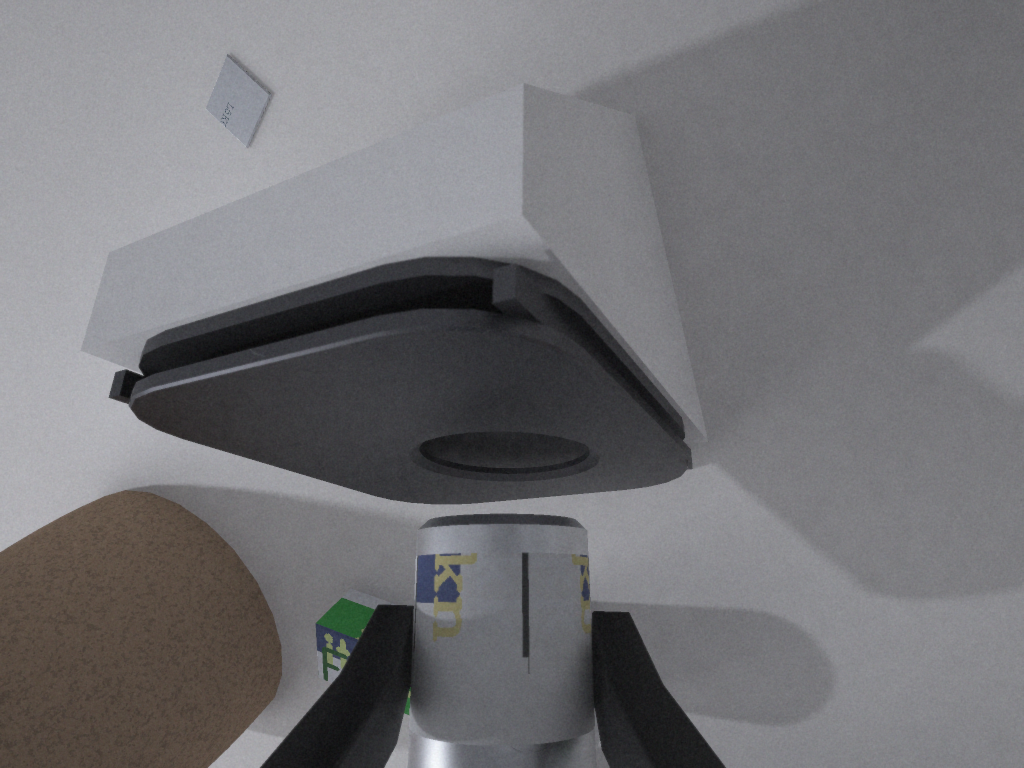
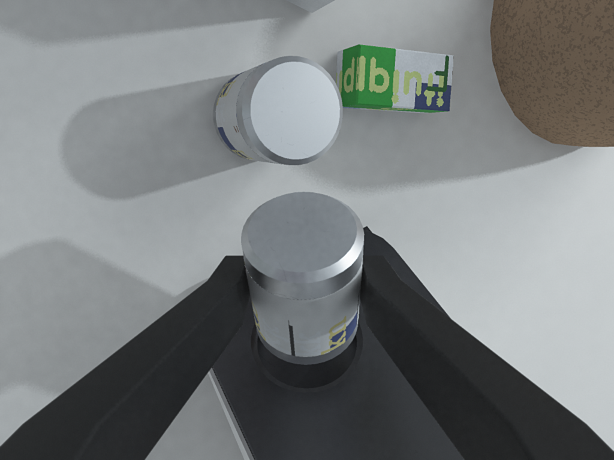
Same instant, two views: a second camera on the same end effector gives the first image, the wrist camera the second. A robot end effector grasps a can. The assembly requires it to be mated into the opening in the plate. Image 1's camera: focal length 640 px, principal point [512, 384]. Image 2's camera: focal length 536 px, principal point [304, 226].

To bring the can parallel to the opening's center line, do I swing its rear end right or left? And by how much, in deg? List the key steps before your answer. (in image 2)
Leading end at [307, 321]
30 mm back along its center line: [304, 264]
If it were straight, that would be at [306, 270]
The difference has a component of 2.0 px left
At about 3.47 px/mm, that's 2.0 / 3.47 = 0.6 mm
Its rear end leans asin(0.6 / 30) = 1° that way, so its leading end points right
So: Right, 1°
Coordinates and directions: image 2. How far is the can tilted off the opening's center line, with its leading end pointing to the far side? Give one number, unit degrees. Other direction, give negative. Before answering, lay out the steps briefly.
Leading end at [307, 321]
30 mm back along its center line: [304, 264]
If it were straight, that would be at [306, 270]
The difference has a component of 6.4 px to the far side
At about 2.86 px/mm, that's 6.4 / 2.86 = 2.2 mm
Its rear end leans asin(2.2 / 30) = 4° that way, so its leading end points to the near side
So: -4
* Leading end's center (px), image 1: [502, 521]
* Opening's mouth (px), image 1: [504, 459]
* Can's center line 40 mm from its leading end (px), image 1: [502, 747]
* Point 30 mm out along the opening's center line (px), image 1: [501, 613]
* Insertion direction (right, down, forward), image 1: [0.02, -0.93, 0.37]
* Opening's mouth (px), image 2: [306, 338]
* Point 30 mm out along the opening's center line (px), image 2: [305, 292]
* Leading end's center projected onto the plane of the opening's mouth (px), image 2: [307, 339]
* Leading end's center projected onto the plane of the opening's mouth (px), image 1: [503, 459]
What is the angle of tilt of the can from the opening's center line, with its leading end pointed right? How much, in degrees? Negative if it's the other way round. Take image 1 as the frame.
-1
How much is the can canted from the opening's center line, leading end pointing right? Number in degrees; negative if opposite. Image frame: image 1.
-1
